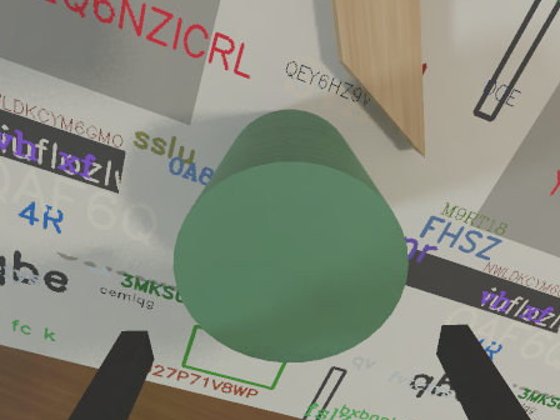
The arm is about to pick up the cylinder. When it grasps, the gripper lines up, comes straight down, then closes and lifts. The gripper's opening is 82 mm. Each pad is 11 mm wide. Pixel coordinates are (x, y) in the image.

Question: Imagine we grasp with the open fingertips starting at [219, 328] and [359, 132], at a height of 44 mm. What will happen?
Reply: It's held firmly, and lifts cleanly.
